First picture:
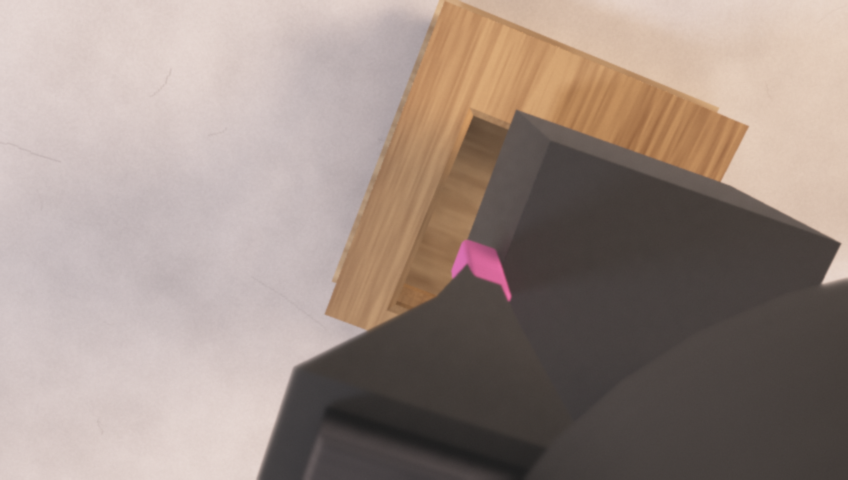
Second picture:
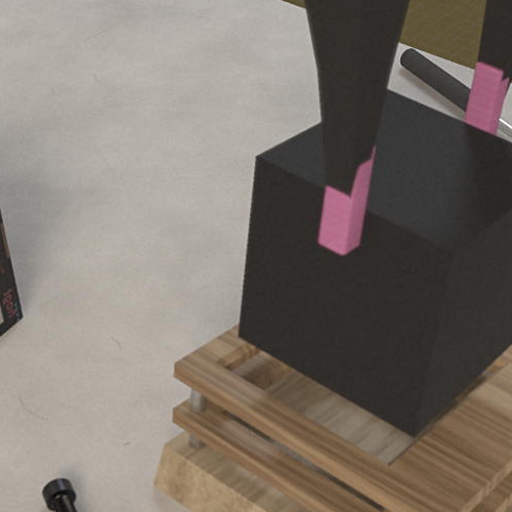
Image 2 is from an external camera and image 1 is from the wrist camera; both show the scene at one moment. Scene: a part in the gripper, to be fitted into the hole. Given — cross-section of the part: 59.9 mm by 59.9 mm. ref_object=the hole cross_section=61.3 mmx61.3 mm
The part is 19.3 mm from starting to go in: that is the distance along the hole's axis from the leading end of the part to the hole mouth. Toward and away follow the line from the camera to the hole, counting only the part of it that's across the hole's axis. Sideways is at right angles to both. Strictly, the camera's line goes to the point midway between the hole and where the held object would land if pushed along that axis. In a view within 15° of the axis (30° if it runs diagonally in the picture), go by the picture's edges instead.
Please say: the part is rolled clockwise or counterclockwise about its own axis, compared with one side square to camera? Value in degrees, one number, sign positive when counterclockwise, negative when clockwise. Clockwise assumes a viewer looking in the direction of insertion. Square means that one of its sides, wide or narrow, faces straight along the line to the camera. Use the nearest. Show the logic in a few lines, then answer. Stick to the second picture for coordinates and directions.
Across its leading end, its midline runs from x=301, y=292 to x=470, y=384
Square to the camera, that would run from x=282, y=317 to x=484, y=356
So it's rolled about 28° clockwise
Answer: -28
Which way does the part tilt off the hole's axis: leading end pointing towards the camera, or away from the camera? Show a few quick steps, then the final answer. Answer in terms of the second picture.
If it were straight, the part would be seen about 54° from end-on
It's seen about 53° from end-on
Its rear end leans 54 - 53 = 1° towards the camera, so its leading end points away from the camera
Answer: away
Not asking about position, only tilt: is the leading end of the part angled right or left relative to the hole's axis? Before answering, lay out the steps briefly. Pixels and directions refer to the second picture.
Leading end at x=383, y=336
50 mm back along its center line: x=410, y=190
If it were straight, that would be at x=405, y=187
The difference has a component of 5.4 px right
At about 3.74 px/mm, that's 5.4 / 3.74 = 1.4 mm
Its rear end leans asin(1.4 / 50) = 2° that way, so its leading end points left
Answer: left
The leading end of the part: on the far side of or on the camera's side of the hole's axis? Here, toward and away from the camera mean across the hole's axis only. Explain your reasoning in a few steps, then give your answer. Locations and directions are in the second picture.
The second picture: leading end at x=383, y=336, hole at x=365, y=362
The first picture: leading end at x=580, y=253, hole at x=530, y=252
Let g be the gap along the axis, d the offset away from the second picture's camera, and s the offset to the right in the second picture
s ≈ 4.1 mm
In the second picture it looks 8.0 mm out along the axis: 0.8 g + 0.6 d = 8.0
In the first picture it looks 12.6 mm across the axis (right is positive): -0.98 d + 0.17 s = 12.6
Solving: g = 19.1 mm, d = -12.1 mm
Answer: camera's side
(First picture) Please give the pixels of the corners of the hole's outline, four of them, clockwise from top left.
x=473, y=116, x=672, y=195, x=582, y=377, x=395, y=306
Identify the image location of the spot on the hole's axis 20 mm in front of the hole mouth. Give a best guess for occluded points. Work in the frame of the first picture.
x=537, y=275
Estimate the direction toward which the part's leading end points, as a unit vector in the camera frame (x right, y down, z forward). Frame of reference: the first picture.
[0.00, -0.25, 0.97]
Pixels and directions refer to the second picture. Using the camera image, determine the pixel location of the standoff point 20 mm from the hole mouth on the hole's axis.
x=373, y=309
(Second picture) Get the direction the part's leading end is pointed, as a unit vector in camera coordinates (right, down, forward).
[-0.14, 0.82, 0.55]
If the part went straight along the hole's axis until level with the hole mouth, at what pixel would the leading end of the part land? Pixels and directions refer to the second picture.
x=375, y=388
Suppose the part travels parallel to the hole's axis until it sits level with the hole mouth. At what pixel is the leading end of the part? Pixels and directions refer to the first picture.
x=569, y=232
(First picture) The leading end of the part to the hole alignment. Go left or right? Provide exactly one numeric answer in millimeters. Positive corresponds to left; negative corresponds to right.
12.8
